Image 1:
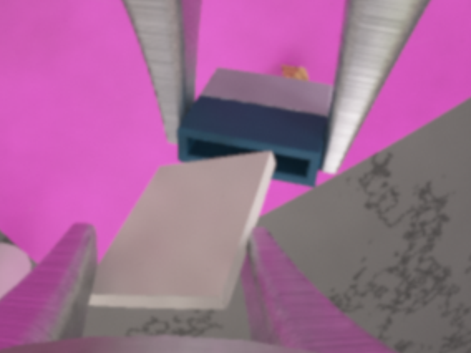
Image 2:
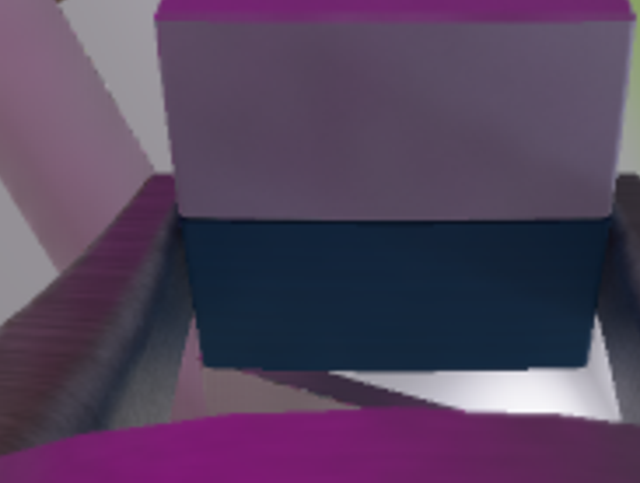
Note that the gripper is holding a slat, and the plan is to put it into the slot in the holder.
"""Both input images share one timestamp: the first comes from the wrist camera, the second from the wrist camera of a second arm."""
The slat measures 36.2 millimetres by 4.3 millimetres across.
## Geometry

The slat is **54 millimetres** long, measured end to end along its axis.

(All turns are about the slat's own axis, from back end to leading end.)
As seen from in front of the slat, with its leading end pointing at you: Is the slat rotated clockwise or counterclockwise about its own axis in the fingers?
clockwise
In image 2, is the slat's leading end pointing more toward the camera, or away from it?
toward
